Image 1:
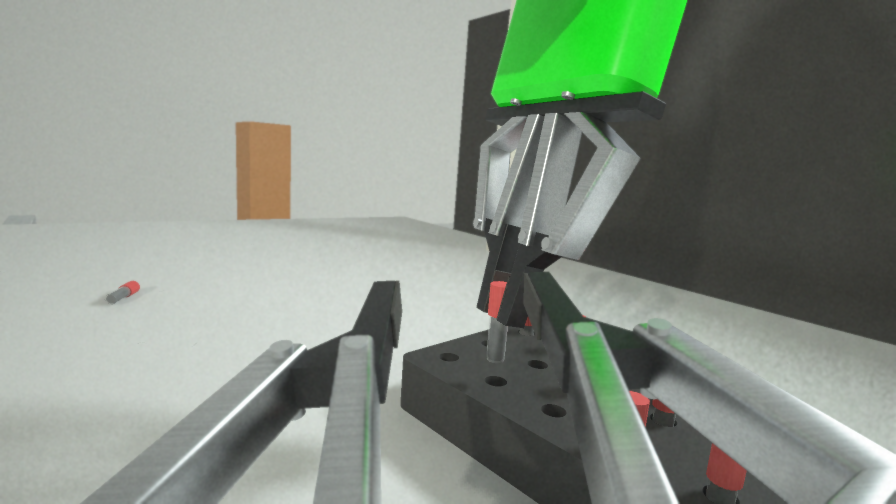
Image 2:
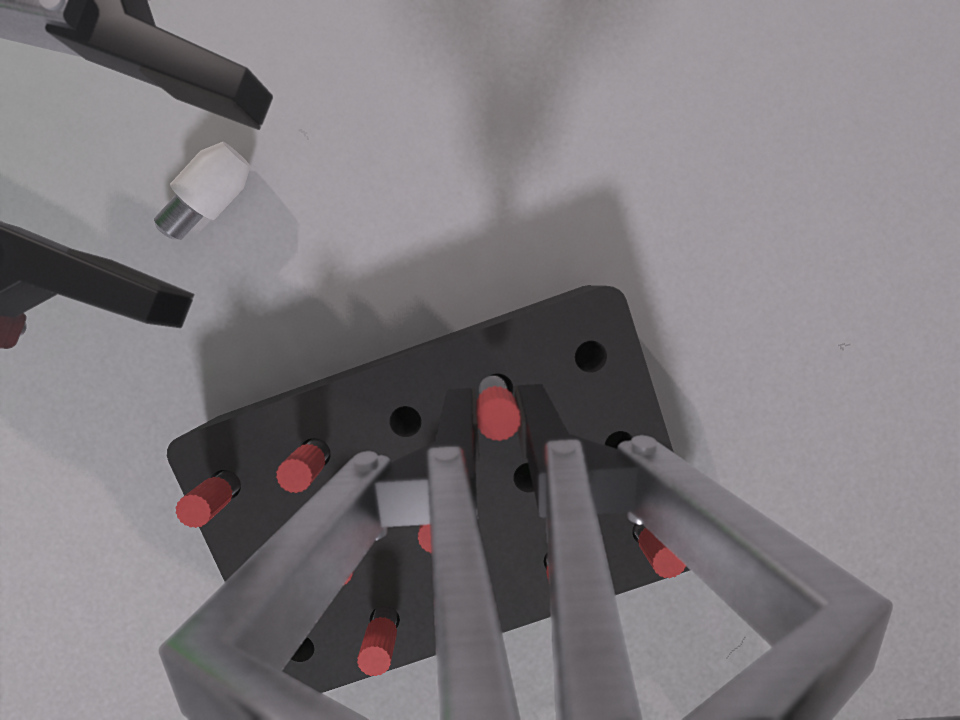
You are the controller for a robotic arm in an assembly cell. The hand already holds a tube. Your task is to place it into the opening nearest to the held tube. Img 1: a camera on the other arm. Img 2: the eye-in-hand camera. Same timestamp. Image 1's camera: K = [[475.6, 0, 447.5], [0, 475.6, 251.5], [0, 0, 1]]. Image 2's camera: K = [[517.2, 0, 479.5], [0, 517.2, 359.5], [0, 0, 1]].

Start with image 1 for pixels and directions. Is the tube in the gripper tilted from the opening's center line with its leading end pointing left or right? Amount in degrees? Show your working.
Leading end at (495, 359)
30 mm back along its center line: (501, 294)
If it were straight, that would be at (501, 294)
The difference has a component of 0.0 px right
At about 2.36 px/mm, that's 0.0 / 2.36 = 0.0 mm
Its tail end leans asin(0.0 / 30) = 0° that way
=> 0°

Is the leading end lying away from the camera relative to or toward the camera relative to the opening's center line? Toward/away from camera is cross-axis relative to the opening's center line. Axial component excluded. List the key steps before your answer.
Image 1: leading end at (495, 359), opening at (495, 381)
Image 2: leading end at (492, 388), opening at (497, 389)
Let g be the gap along the axis, d the offset away from image 1's camera, and s the offset to the right in image 1
s ≈ -1.2 mm
In image 1 it looks 8.9 mm out along the axis: 0.9 g + 0.43 d = 8.9
In image 2 it looks -1.4 mm across the axis (right is positive): 0.71 d - 0.7 s = -1.4
Solving: g = 11.4 mm, d = -3.2 mm
=> toward

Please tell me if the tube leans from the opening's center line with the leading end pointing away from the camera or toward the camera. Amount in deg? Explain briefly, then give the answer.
If it were straight, the tube would be seen about 67° from end-on
It's seen about 67° from end-on
Its tail end leans 67 - 67 = 0°
=> 0°

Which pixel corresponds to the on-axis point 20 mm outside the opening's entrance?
(499, 339)

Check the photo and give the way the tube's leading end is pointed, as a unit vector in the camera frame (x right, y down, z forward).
[-0.07, 0.98, 0.19]

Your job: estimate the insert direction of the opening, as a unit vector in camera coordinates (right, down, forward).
[-0.07, 0.98, 0.19]

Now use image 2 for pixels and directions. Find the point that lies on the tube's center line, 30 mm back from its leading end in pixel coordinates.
(497, 414)

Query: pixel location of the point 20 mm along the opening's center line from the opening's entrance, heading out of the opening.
(501, 404)

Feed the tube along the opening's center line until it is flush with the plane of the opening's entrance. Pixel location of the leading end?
(491, 381)

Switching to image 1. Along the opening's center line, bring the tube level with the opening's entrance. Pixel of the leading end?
(492, 383)

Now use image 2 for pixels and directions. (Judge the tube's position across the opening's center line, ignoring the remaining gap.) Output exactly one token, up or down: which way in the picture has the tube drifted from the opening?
up
